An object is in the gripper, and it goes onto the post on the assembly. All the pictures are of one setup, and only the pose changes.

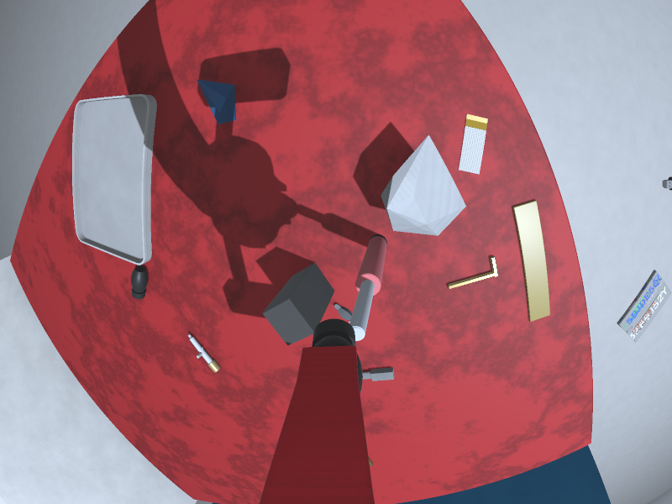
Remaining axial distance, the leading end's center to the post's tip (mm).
2 mm

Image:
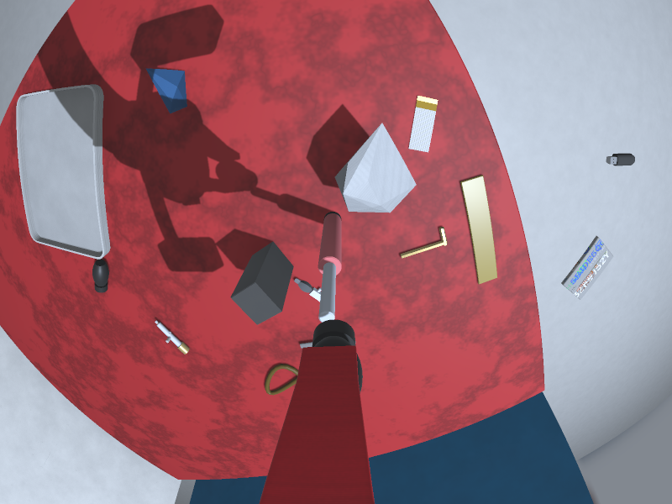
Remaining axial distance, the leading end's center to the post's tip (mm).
19 mm

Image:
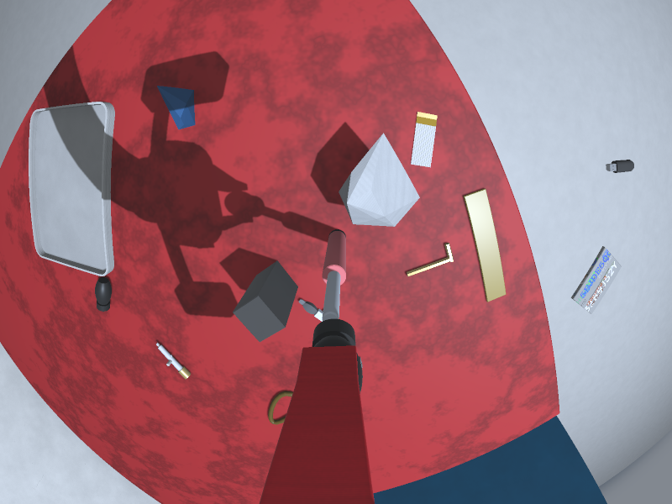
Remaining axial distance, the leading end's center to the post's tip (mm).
12 mm

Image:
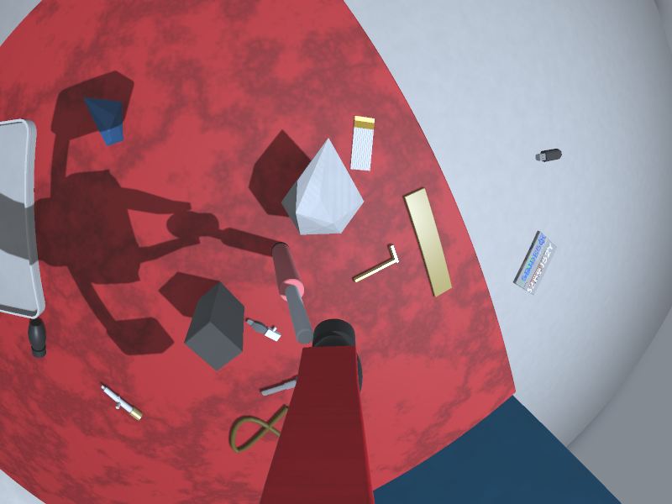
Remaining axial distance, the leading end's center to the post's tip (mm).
3 mm

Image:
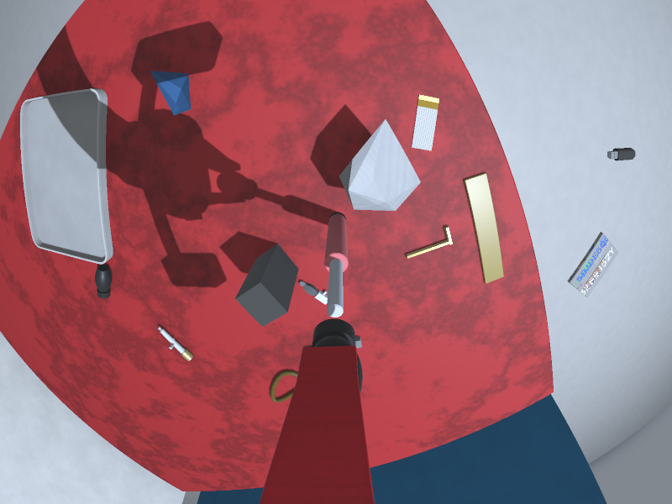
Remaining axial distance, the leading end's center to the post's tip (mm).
17 mm
